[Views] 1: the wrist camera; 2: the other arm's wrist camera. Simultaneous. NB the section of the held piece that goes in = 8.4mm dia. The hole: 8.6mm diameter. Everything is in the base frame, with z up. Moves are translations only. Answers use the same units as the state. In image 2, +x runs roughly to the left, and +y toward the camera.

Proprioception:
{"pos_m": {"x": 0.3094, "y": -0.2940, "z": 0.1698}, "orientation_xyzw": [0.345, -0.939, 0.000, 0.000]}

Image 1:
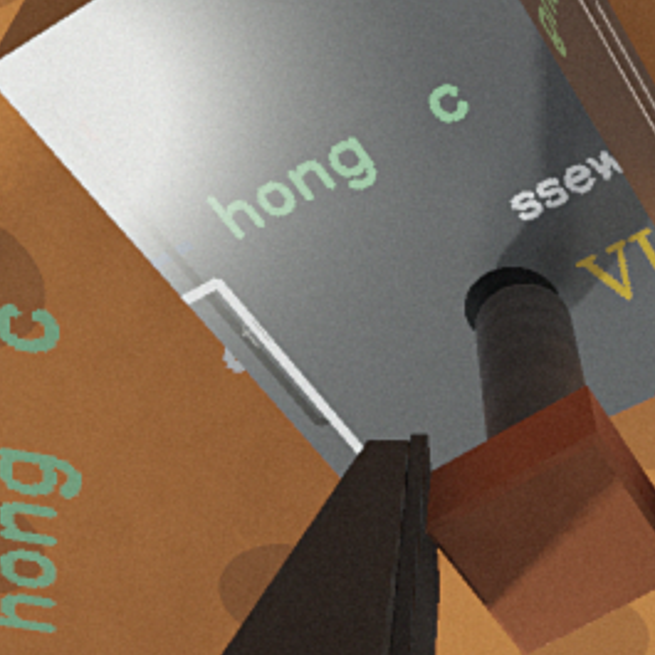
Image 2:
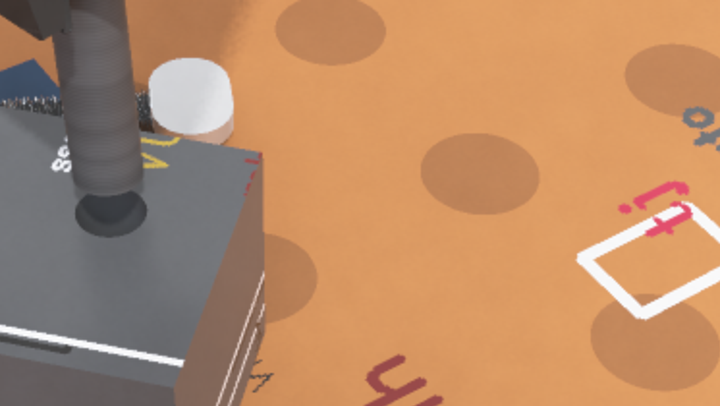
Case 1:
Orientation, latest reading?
[0.345, -0.939, 0.000, 0.000]
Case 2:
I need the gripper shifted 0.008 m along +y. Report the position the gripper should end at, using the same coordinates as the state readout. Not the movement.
{"x": 0.3094, "y": -0.2860, "z": 0.1698}
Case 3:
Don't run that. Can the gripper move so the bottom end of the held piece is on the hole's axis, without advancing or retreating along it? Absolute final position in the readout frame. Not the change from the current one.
{"x": 0.3096, "y": -0.2926, "z": 0.1698}
